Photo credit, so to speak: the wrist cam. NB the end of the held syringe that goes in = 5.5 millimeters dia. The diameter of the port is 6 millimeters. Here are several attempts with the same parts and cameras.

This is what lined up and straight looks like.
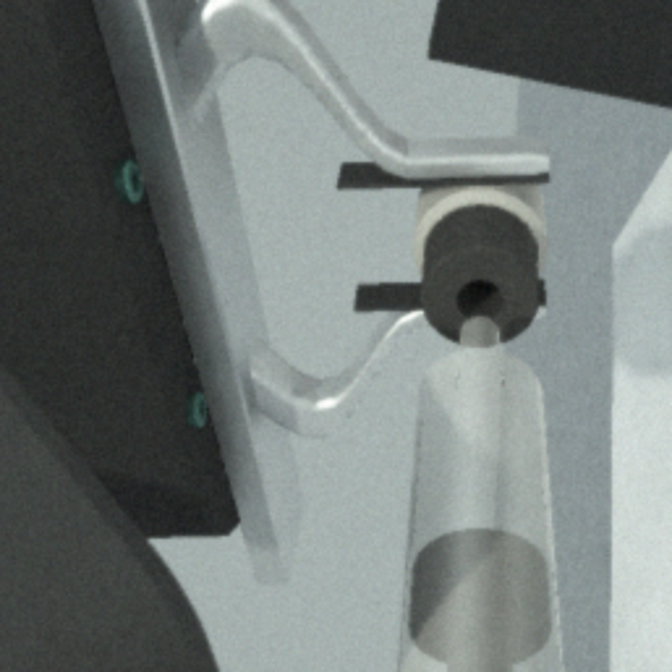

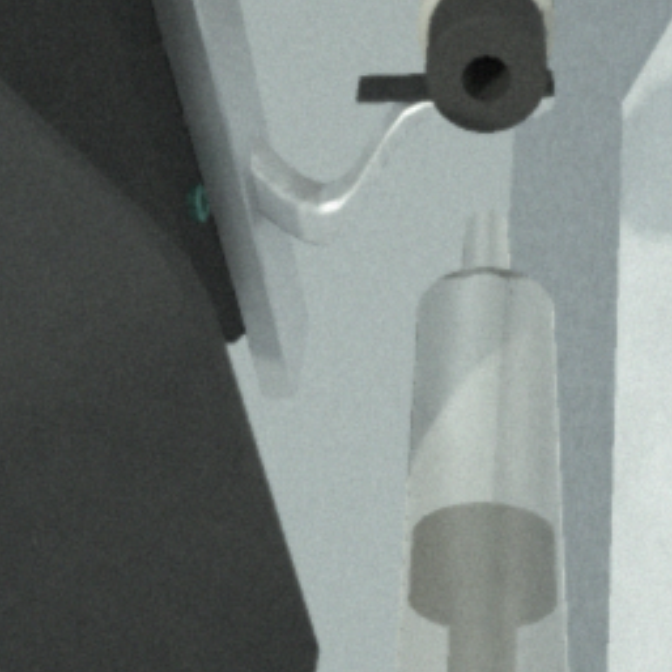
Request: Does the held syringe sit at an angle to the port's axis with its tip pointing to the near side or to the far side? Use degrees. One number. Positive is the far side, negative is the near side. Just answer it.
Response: -8

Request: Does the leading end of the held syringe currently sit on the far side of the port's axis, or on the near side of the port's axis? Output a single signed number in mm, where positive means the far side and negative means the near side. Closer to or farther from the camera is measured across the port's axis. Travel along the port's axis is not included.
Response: 3

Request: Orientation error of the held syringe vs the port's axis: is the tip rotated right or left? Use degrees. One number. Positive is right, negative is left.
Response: 0

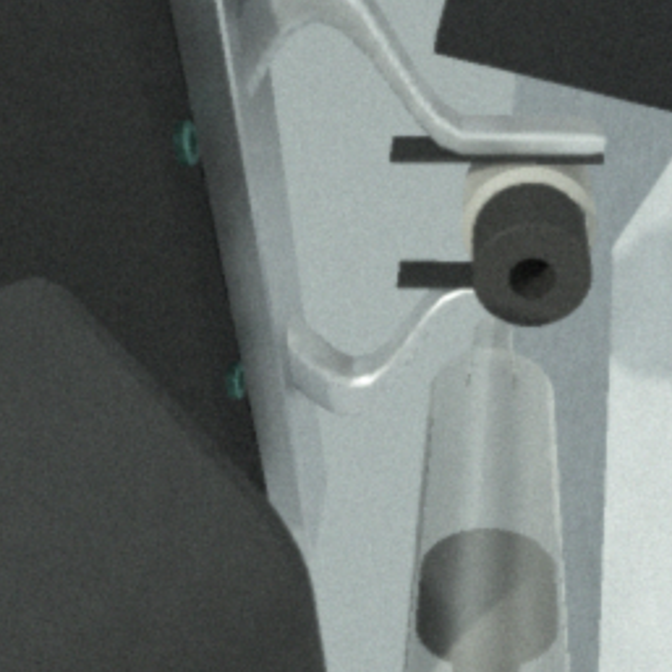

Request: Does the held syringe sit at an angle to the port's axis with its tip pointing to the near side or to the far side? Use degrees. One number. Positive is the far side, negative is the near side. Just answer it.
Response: 0

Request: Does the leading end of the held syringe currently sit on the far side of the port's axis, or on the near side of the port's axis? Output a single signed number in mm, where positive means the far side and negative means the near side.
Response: 2

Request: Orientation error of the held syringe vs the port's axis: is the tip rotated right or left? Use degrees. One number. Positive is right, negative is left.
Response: 1

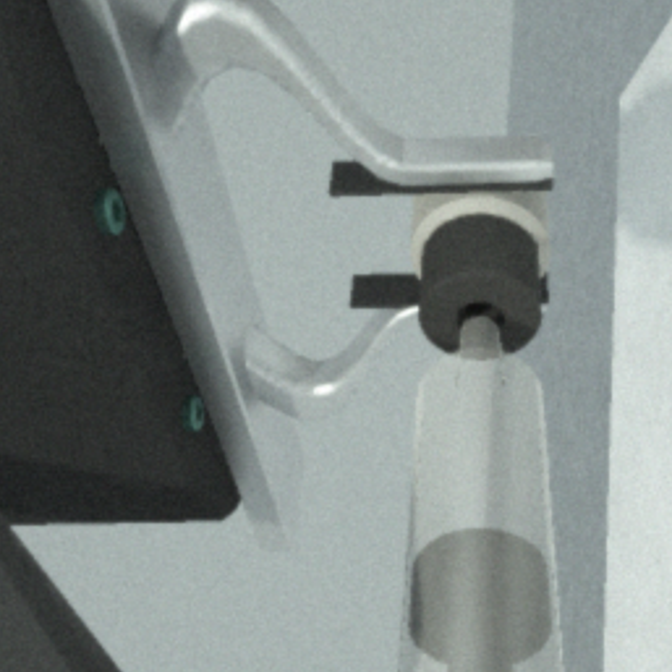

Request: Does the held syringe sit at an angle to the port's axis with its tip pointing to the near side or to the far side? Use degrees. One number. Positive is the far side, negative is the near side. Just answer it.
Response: 10

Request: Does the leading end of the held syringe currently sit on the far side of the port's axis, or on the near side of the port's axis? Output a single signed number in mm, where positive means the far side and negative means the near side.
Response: 0

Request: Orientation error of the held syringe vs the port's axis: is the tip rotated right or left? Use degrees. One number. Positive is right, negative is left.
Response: 0

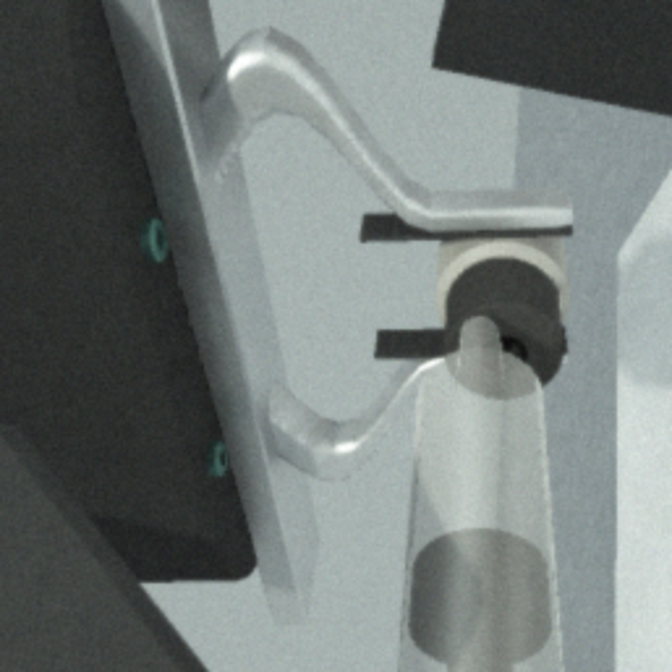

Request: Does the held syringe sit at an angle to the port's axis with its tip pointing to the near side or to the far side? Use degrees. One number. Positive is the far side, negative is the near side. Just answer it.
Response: 0

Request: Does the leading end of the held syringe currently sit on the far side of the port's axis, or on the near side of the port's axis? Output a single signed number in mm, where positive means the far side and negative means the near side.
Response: -5

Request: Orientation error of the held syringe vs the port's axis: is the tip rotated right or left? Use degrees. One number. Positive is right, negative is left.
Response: 0

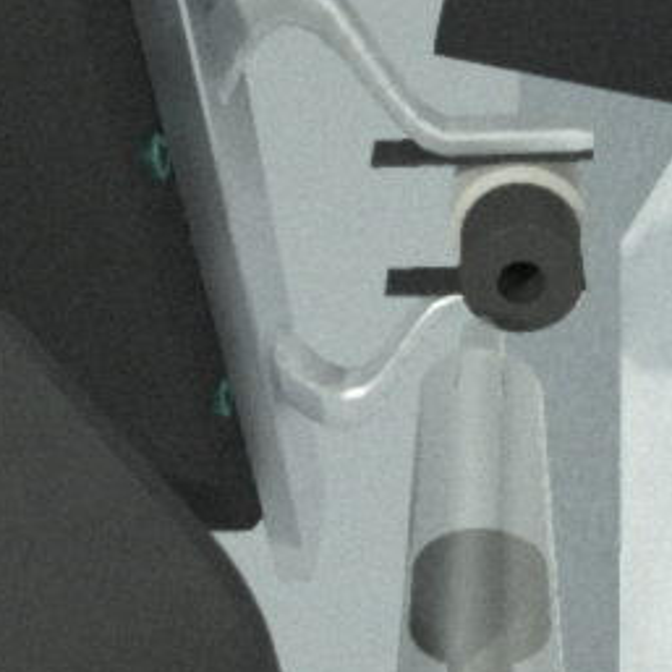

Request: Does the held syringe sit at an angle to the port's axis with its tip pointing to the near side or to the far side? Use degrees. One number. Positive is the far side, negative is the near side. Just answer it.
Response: 0

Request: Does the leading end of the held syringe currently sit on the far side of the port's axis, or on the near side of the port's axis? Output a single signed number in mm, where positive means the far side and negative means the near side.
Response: 4

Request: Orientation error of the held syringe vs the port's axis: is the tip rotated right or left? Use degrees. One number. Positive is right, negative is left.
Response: 0
